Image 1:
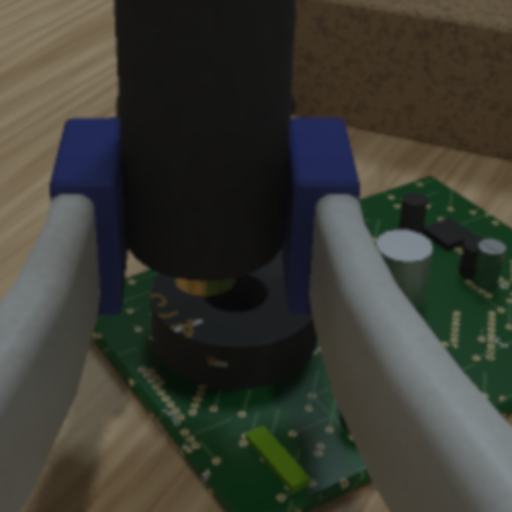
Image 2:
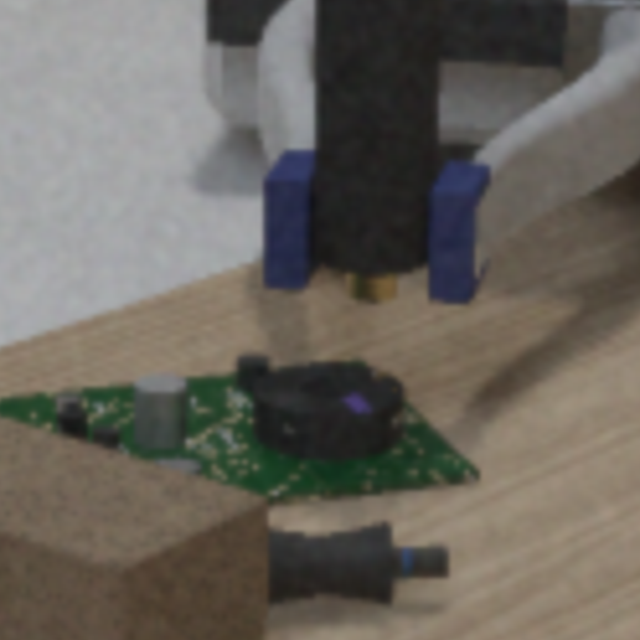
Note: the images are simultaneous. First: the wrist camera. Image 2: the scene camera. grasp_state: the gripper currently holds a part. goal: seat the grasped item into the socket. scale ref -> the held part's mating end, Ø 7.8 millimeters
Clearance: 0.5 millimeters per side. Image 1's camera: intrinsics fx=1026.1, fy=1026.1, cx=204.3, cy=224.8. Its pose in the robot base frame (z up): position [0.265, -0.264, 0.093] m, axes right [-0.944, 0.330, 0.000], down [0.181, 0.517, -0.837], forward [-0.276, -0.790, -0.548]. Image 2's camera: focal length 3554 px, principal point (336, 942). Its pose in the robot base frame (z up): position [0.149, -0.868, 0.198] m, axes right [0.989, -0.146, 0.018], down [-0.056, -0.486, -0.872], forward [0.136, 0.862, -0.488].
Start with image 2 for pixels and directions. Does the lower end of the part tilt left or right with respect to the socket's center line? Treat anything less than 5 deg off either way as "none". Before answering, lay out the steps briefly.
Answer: Lower end at (372, 295)
30 mm back along its center line: (377, 99)
If it were straight, that would be at (377, 99)
The difference has a component of 0.0 px left
At about 6.79 px/mm, that's 0.0 / 6.79 = 0.0 mm
Its back end leans asin(0.0 / 30) = 0° that way
Answer: none
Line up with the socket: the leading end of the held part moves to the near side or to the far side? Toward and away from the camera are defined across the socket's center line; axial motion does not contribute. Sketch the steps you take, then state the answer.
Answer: Image 2: lower end at (372, 295), socket at (329, 388)
Image 1: lower end at (204, 277), socket at (235, 292)
Let g be the gap along the axis, d the offset away from image 2's camera, and s the offset to the right in image 2
s ≈ 6.1 mm
In image 2 it looks 14.0 mm out along the axis: 0.94 g + 0.35 d = 14.0
In image 1 it looks 1.7 mm out along the axis: 0.8 g - 0.59 d - 0.13 s = 1.7
Solving: g = 10.9 mm, d = 10.6 mm
Answer: Near side
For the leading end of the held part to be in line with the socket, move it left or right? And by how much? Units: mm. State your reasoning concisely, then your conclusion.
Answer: Lower end at (372, 295), socket at (329, 388)
Gap along the axis ≈ 11.0 mm
Pushed straight in, it lands at (370, 364)
Its miss has a component of 40.3 px right
Scale that way ≈ 6.6 px/mm
Offset = 40.3 / 6.6 = 6.1 mm
Answer: Left, 6.1 mm
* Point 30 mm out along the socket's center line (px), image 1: (239, 89)
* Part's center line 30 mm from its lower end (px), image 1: (204, 42)
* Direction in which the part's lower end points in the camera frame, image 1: [0.00, 0.84, 0.55]
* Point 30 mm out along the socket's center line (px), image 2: (333, 193)
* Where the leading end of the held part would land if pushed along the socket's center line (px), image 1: (204, 348)
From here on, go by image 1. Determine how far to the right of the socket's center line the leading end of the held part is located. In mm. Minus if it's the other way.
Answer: -3.9
